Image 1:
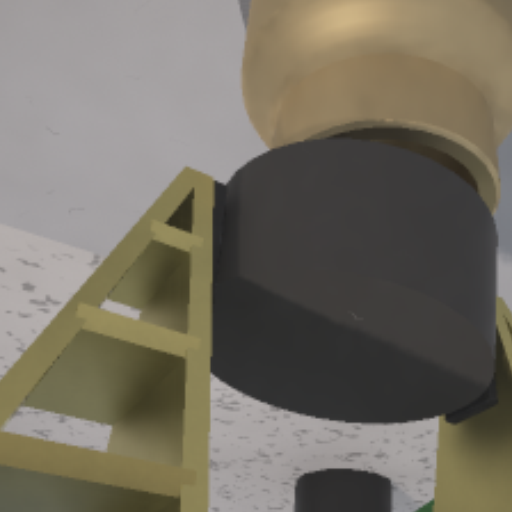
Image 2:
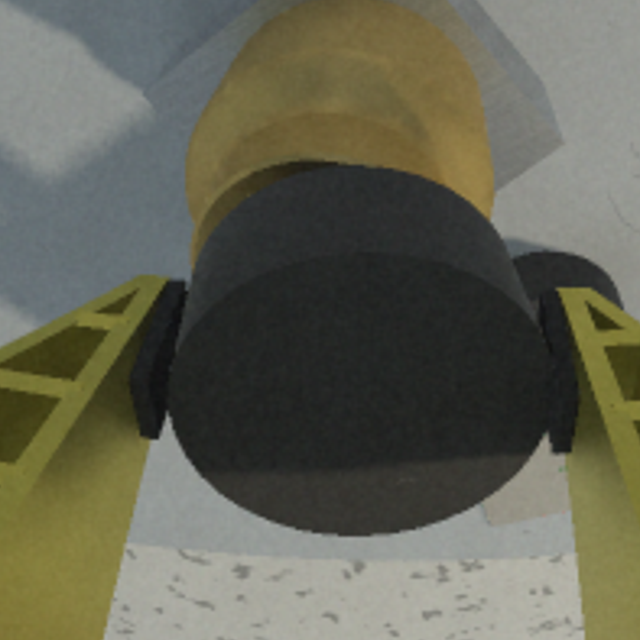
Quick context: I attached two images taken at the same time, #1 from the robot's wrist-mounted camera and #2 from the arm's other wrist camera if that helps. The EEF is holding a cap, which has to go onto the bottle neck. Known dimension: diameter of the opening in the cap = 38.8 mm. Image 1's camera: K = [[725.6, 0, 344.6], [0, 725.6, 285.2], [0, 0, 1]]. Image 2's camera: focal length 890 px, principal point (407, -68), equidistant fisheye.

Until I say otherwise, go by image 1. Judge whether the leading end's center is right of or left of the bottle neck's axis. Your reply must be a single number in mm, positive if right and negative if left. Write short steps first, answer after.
Leading end at (356, 238), bottle neck at (383, 204)
Gap along the axis ≈ 8.5 mm
Pushed straight on, it lands at (356, 193)
Its miss has a component of 26.8 px left
Scale that way ≈ 6.33 px/mm
Offset = 26.8 / 6.33 = 4.2 mm
Answer: -4.2

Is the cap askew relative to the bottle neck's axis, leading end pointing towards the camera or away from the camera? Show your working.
Leading end at (356, 238)
20 mm back along its center line: (337, 354)
If it were straight, that would be at (353, 359)
The difference has a component of 3.0 px towards the camera
At about 3.19 px/mm, that's 3.0 / 3.19 = 0.9 mm
Its tail end leans asin(0.9 / 20) = 3° that way, so its leading end points away from the camera
Answer: away

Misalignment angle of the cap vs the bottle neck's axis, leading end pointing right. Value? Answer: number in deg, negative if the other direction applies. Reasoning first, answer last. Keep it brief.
Leading end at (356, 238)
20 mm back along its center line: (337, 354)
If it were straight, that would be at (353, 359)
The difference has a component of 15.9 px left
At about 7.36 px/mm, that's 15.9 / 7.36 = 2.2 mm
Its tail end leans asin(2.2 / 20) = 6° that way, so its leading end points right
Answer: +6

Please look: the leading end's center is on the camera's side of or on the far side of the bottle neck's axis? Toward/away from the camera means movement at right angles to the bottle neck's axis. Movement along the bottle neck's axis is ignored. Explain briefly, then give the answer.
Image 1: leading end at (356, 238), bottle neck at (383, 204)
Image 2: leading end at (354, 309), bottle neck at (321, 274)
Let g be the gap along the axis, d the offset away from image 1's camera, and s the offset to the right in image 1
s ≈ -4.2 mm
In image 1 it looks 5.0 mm out along the axis: 0.79 g + 0.61 d + 0.01 s = 5.0
In image 2 it looks 3.7 mm out along the axis: 0.56 g - 0.57 d + 0.6 s = 3.7
Solving: g = 8.4 mm, d = -2.6 mm
Answer: camera's side
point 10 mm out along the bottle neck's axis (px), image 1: (383, 257)
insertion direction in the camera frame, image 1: [0.03, -0.86, 0.52]
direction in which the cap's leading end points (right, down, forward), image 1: [0.13, -0.82, 0.55]
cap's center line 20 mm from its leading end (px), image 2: (363, 409)
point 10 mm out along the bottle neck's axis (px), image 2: (313, 316)
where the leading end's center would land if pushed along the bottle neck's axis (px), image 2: (358, 274)
